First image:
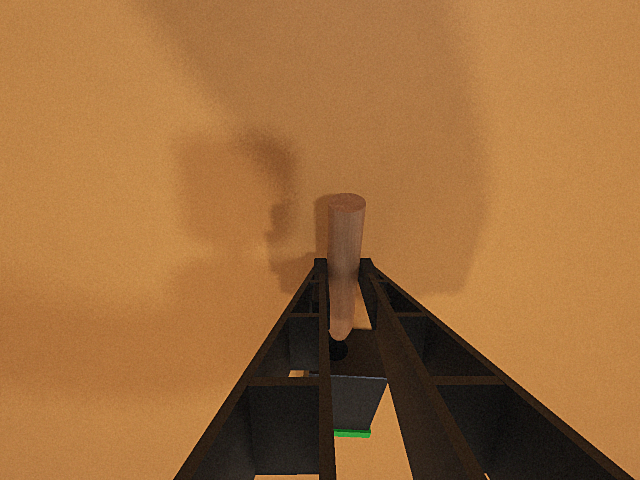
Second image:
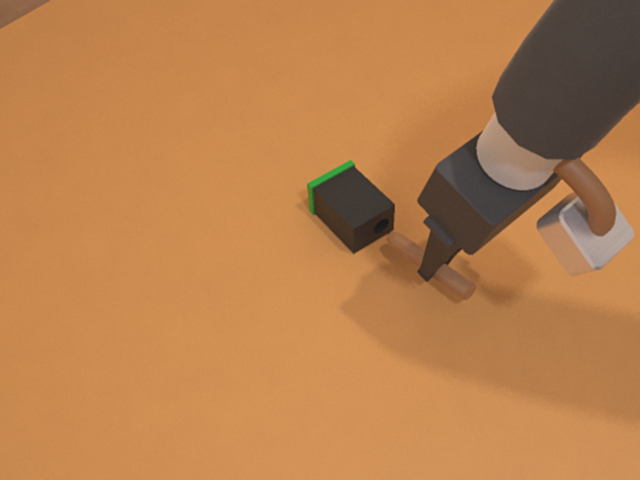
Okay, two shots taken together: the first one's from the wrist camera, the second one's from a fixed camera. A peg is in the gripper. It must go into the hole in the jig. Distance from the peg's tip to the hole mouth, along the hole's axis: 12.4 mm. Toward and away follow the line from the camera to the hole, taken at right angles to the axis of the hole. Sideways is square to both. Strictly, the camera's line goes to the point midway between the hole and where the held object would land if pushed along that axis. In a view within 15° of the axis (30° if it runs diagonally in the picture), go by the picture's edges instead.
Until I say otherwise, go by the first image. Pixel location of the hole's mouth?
[334, 348]
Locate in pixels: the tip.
[338, 333]
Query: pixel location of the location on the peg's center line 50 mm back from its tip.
[343, 261]
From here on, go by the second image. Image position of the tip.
[390, 236]
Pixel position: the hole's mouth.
[381, 226]
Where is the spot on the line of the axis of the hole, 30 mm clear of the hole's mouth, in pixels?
[406, 250]
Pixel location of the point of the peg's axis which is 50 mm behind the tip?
[439, 270]
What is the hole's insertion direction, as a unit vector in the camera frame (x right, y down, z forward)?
[-0.58, -0.62, 0.53]
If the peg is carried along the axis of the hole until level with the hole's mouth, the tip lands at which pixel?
[380, 226]
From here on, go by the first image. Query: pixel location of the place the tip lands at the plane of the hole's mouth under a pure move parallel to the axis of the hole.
[335, 348]
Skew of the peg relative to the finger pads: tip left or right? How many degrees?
0°
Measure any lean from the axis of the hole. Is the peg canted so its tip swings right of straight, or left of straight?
Right
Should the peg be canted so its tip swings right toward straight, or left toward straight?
Left
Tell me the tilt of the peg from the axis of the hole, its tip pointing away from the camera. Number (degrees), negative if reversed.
6
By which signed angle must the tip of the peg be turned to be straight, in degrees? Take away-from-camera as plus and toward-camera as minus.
-6°
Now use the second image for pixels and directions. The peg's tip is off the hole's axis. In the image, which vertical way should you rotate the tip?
Up
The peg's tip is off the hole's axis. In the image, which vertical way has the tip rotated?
Down
